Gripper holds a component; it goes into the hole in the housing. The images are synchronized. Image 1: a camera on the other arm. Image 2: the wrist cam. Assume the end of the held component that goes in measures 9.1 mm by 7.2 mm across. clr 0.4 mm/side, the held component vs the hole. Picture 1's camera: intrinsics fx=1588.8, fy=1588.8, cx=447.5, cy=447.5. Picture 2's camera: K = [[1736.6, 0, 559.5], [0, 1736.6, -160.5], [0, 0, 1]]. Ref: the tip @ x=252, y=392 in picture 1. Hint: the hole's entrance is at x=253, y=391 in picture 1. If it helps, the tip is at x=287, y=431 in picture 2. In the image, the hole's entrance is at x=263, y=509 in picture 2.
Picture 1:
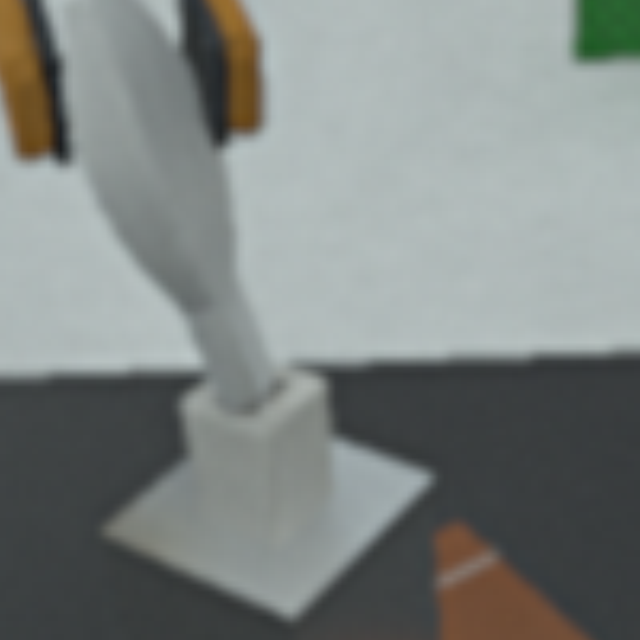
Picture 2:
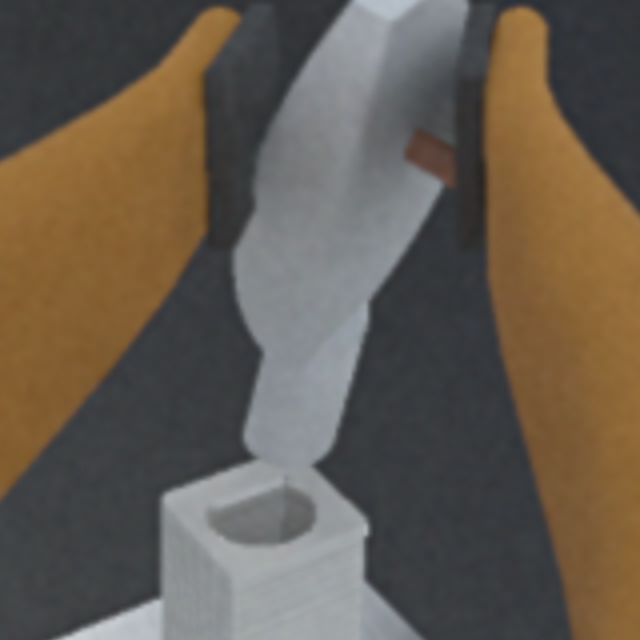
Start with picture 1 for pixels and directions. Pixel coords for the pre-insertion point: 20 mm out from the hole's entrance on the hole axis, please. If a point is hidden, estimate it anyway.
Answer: x=236, y=265
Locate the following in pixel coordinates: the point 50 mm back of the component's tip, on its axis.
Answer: x=102, y=23
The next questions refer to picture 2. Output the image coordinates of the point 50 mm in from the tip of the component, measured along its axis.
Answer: x=394, y=27
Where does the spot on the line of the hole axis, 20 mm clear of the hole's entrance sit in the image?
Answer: x=269, y=318
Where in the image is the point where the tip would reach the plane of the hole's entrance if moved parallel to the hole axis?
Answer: x=285, y=471
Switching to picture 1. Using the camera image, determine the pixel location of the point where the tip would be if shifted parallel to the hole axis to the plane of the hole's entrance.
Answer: x=256, y=419
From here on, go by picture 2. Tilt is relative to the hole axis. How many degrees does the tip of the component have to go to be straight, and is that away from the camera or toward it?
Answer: 17°, toward the camera
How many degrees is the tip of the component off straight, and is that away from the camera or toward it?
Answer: 17°, away from the camera
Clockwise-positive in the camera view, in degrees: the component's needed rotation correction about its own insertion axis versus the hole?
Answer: 26°
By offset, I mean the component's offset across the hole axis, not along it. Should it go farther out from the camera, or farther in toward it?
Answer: Farther in toward the camera, 6 mm.
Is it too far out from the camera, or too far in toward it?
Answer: Too far out from the camera, 6 mm.
